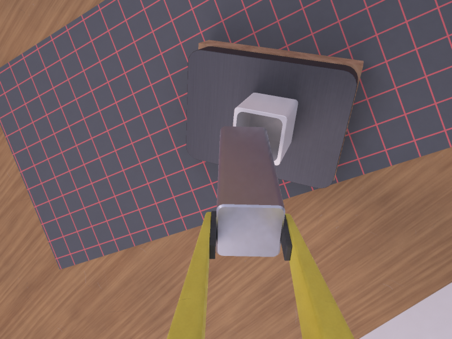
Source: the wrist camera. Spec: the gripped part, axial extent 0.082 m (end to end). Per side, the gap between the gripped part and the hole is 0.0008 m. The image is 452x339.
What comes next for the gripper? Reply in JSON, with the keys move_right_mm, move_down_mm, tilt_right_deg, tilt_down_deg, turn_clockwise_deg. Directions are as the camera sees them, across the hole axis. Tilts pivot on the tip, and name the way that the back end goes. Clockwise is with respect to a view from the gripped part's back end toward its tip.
{"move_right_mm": 5.7, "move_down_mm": -2.6, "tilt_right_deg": -20, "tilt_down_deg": -3, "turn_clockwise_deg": 2}
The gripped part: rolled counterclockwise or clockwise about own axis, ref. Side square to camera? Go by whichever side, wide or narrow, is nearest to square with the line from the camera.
clockwise
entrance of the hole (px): (257, 137)
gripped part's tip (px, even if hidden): (242, 147)
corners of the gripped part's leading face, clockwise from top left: (221, 126), (265, 127), (262, 166), (220, 165)
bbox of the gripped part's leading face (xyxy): [220, 126, 265, 166]
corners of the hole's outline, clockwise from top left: (237, 110), (283, 119), (276, 162), (233, 152)
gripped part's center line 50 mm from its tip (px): (246, 191)
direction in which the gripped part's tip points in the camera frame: [0.01, -0.50, 0.86]
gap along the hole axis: 13.4 mm
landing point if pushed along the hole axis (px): (248, 139)
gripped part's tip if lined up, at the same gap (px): (251, 144)
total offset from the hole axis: 6.2 mm
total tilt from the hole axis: 20°
